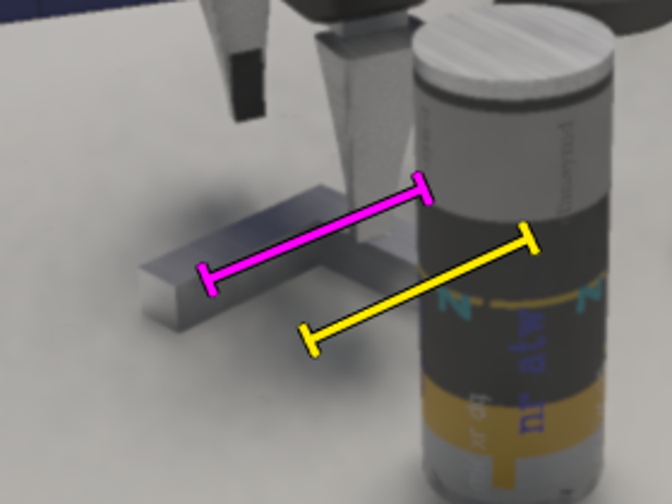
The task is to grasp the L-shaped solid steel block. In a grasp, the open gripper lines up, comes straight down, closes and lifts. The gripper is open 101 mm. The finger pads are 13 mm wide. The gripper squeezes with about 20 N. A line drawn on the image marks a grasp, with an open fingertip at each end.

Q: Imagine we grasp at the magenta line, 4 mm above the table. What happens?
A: A finger hits the L-shaped solid steel block on the way in.
